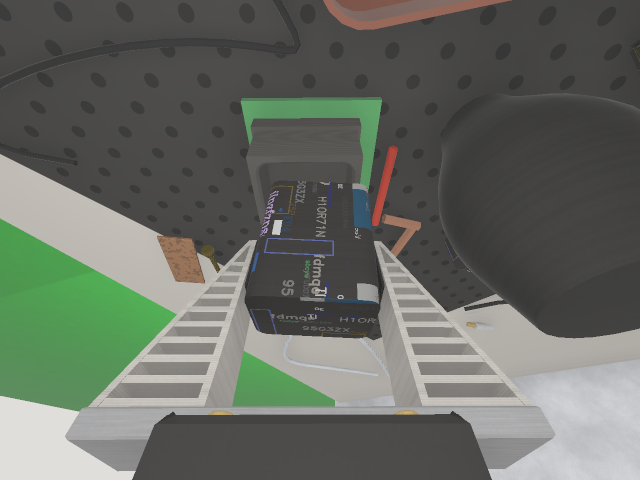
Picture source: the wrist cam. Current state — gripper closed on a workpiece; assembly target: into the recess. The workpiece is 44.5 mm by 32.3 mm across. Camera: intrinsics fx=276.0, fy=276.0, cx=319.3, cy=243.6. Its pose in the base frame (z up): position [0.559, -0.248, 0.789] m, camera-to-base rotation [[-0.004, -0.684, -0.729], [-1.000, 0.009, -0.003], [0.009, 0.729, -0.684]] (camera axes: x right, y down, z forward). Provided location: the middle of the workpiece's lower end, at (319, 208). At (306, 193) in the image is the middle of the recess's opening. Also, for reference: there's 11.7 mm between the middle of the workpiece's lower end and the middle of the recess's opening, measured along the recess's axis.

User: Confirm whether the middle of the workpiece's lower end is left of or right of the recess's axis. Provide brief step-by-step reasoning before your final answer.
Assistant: Leading end at (319, 208), recess at (306, 193)
Gap along the axis ≈ 11.7 mm
Pushed straight in, it lands at (319, 193)
Its miss has a component of 12.8 px right
Scale that way ≈ 1.94 px/mm
Offset = 12.8 / 1.94 = 6.6 mm
Answer: right
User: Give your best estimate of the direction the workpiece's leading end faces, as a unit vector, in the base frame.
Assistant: [0.07, -0.05, -1.00]
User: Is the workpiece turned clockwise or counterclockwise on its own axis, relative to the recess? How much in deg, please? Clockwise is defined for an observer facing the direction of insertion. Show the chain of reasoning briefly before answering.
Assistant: Across its leading end, its midline runs from (273, 206) to (365, 210)
Matched to the recess, that would run from (274, 207) to (365, 209)
So it's rolled about 1° clockwise
Answer: 1 deg clockwise
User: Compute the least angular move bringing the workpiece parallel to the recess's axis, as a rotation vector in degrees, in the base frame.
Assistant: [3, 4, 0]
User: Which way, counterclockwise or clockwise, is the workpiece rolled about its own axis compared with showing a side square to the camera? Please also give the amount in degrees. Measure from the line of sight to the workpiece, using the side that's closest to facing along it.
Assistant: 2 deg counterclockwise
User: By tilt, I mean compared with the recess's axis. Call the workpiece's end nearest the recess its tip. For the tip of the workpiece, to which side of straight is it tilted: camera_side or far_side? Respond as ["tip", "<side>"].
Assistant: ["tip", "camera_side"]
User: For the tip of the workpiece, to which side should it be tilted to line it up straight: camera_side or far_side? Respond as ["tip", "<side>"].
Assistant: ["tip", "far_side"]
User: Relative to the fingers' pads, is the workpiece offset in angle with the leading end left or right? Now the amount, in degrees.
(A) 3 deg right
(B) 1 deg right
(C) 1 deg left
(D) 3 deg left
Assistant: A
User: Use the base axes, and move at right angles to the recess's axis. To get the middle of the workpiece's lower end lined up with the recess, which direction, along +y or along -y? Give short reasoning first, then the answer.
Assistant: Move right ≈ -6.6 mm, along [-0.03, -1.00, 0.00]
Move farther from the camera ≈ 0.1 mm, along [-1.00, 0.03, 0.00]
y: -6.6 × -1.0 + 0.1 × 0.03 = 6.6 mm
Answer: +y
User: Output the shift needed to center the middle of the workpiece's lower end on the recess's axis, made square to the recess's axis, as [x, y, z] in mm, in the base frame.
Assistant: [0.1, 6.6, 0.0]
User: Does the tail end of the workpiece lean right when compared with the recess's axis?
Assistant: no
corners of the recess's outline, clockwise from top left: (256, 165), (353, 164), (348, 217), (266, 218)
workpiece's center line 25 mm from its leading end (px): (316, 249)
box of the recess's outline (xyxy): [256, 164, 353, 218]
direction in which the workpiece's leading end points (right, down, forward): [0.04, -0.78, 0.63]
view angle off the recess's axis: 37 deg
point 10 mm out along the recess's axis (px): (305, 206)
